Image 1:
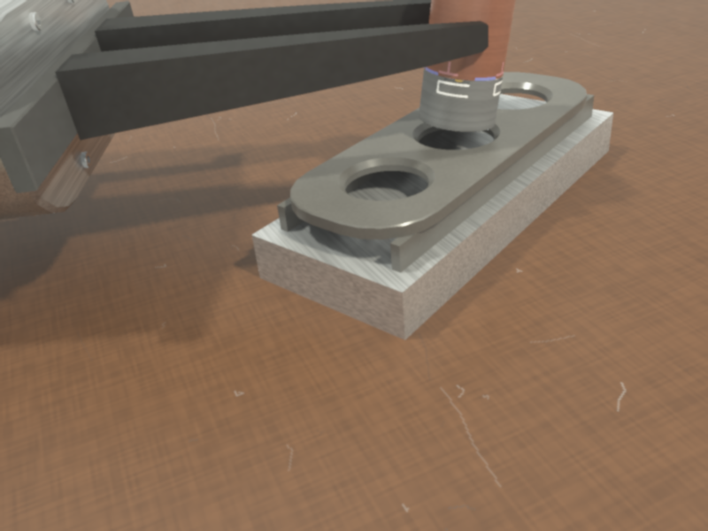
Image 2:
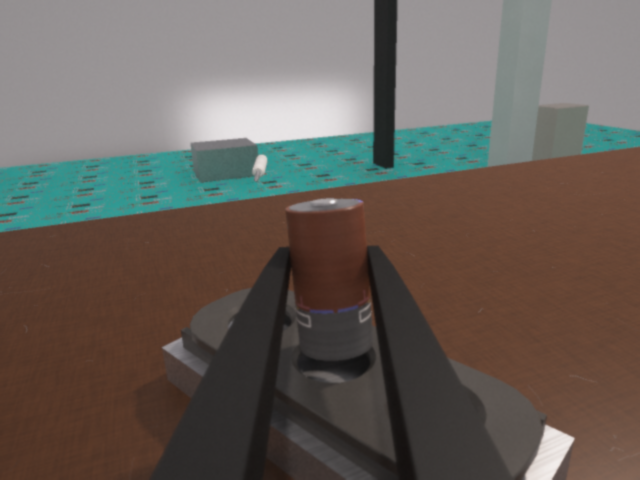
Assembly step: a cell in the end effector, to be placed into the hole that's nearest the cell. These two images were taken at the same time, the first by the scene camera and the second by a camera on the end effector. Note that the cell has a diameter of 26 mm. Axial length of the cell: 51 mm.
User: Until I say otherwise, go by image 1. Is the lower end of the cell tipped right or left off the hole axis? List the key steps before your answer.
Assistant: Lower end at (456, 120)
30 mm back along its center line: (469, 29)
If it were straight, that would be at (456, 30)
The difference has a component of 13.1 px right
At about 3.18 px/mm, that's 13.1 / 3.18 = 4.1 mm
Its tail end leans asin(4.1 / 30) = 8° that way, so its lower end points left
Final answer: Left
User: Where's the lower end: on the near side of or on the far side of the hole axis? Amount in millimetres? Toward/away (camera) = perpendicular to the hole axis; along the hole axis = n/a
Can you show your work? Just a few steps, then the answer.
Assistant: Image 1: lower end at (456, 120), hole at (455, 132)
Image 2: lower end at (336, 344), hole at (333, 355)
Let g be the gap along the axis, d the offset away from image 1's camera, and s the offset to the right in image 1
s ≈ 0.2 mm
In image 1 it looks 3.9 mm out along the axis: 0.92 g + 0.38 d = 3.9
In image 2 it looks 1.1 mm across the axis (right is positive): -0.98 d + 0.18 s = 1.1
Solving: g = 4.7 mm, d = -1.1 mm
Final answer: Near side, 1.1 mm
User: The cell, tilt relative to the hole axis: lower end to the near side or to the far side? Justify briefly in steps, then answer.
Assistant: If it were straight, the cell would be seen about 68° from end-on
It's seen about 73° from end-on
Its tail end leans 73 - 68 = 5° to the far side, so its lower end points to the near side
Final answer: Near side
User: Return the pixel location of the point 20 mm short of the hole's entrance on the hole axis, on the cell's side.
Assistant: (455, 75)
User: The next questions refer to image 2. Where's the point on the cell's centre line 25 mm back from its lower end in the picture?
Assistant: (330, 276)
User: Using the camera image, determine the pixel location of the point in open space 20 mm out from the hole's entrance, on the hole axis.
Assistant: (332, 306)
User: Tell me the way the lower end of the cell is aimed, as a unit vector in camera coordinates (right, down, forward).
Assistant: [0.09, 0.97, 0.21]
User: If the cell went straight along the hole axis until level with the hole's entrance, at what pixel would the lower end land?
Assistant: (336, 355)
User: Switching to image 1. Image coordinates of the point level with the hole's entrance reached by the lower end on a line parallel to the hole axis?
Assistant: (456, 133)
